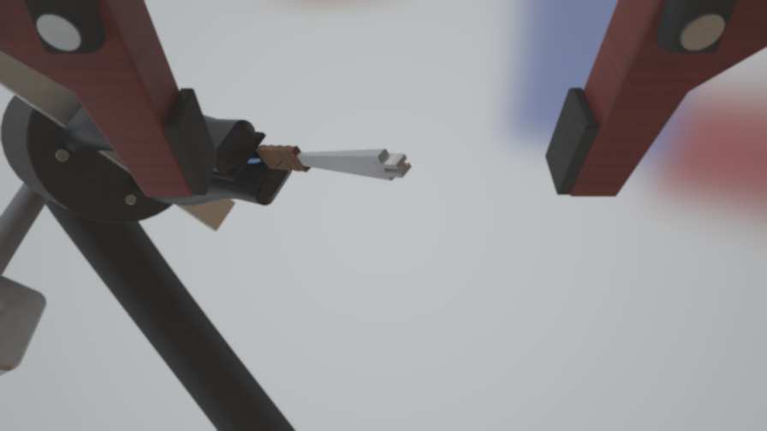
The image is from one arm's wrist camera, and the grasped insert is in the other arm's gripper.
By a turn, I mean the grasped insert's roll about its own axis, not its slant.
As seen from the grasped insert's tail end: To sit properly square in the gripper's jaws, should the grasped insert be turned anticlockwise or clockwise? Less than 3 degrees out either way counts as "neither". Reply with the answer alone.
Clockwise
